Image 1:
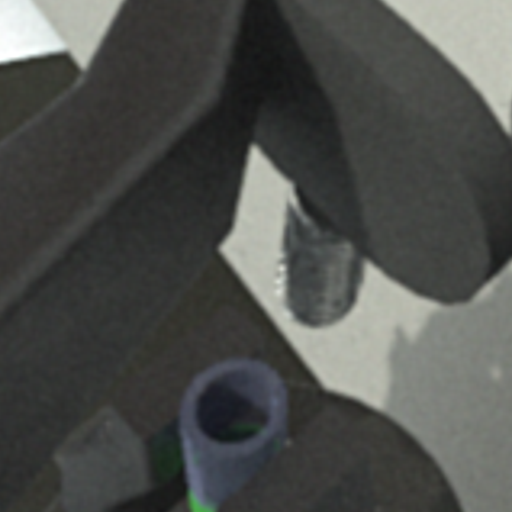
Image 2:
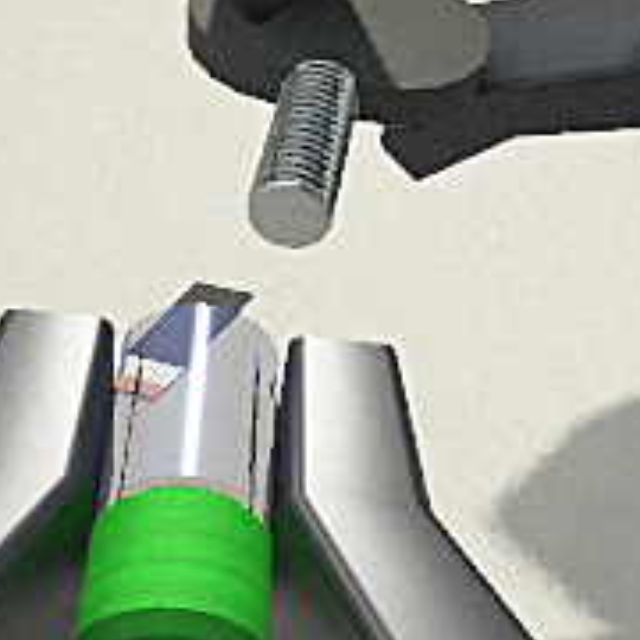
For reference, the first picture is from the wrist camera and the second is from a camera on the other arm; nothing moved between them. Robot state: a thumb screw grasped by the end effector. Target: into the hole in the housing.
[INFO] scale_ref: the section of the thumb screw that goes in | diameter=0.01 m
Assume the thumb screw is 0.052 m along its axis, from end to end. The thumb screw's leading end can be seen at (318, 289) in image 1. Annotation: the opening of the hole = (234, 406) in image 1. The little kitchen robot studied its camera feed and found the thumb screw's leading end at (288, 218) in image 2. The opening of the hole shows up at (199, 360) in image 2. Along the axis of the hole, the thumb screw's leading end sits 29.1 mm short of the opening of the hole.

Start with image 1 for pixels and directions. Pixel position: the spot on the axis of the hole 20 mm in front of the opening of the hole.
(229, 325)

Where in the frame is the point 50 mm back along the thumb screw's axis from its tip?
(367, 35)

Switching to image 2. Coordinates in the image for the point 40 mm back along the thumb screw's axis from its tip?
(339, 23)

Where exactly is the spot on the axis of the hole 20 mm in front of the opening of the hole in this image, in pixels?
(213, 215)

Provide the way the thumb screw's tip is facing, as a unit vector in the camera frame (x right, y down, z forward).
[-0.16, 0.72, -0.68]

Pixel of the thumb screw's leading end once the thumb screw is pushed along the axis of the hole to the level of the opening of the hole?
(282, 418)

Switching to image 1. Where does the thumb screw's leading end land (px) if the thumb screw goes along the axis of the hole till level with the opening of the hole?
(314, 410)

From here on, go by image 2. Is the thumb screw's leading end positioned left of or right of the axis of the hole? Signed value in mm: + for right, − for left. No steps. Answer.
7.8

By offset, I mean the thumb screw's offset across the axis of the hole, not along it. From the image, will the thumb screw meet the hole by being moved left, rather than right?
Yes

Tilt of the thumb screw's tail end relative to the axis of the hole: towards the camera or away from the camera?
towards

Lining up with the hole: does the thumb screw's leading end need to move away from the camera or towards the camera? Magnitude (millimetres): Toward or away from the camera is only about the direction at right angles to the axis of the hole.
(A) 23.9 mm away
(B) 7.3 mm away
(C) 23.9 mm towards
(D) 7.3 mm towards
D

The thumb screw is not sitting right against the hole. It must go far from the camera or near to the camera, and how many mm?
Near to the camera, by 7.3 mm.

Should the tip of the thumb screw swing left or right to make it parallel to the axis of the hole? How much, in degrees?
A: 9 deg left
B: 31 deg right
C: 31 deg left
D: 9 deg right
D

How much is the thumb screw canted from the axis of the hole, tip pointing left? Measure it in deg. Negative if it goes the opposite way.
9

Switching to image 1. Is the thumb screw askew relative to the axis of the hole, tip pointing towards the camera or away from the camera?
away

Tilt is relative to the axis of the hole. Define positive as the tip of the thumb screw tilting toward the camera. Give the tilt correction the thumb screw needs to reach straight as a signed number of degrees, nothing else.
9
